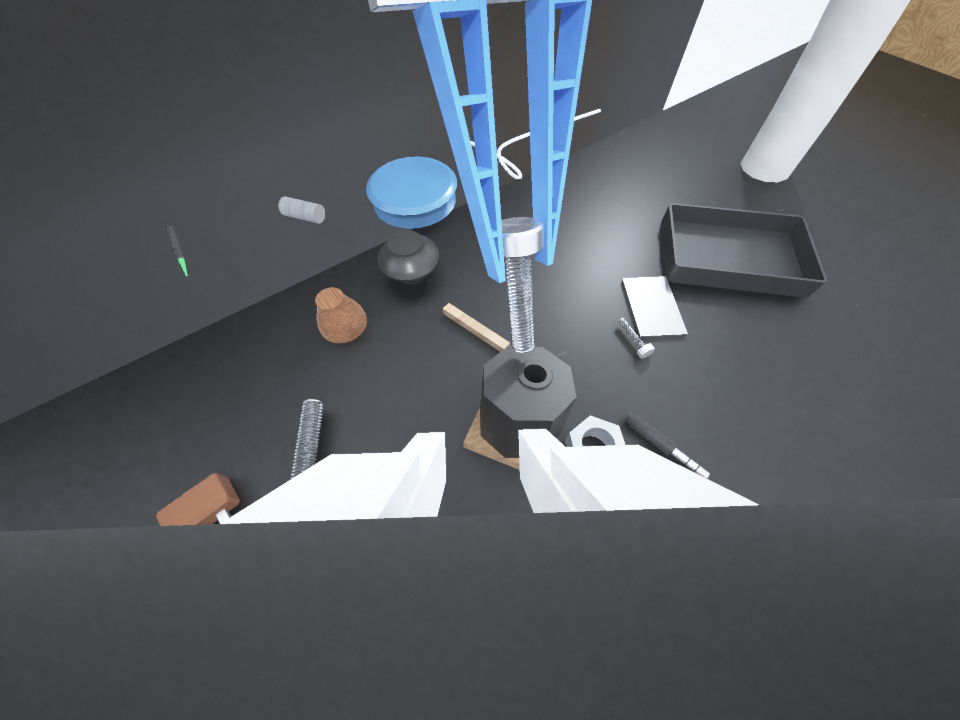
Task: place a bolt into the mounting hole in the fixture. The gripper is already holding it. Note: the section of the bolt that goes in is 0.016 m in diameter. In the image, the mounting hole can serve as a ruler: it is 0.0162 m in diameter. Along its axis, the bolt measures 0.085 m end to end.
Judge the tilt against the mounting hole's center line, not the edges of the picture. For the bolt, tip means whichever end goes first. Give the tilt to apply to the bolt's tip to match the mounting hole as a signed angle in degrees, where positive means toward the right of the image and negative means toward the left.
-12.4°
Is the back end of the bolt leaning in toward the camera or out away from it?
away
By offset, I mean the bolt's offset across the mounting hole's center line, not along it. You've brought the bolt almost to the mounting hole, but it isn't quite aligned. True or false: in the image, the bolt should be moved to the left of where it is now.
False
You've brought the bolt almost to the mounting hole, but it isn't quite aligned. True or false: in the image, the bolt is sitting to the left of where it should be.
True
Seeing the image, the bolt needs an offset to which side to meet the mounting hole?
The right
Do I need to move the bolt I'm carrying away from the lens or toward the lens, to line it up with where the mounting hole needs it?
I need to move it toward the lens.
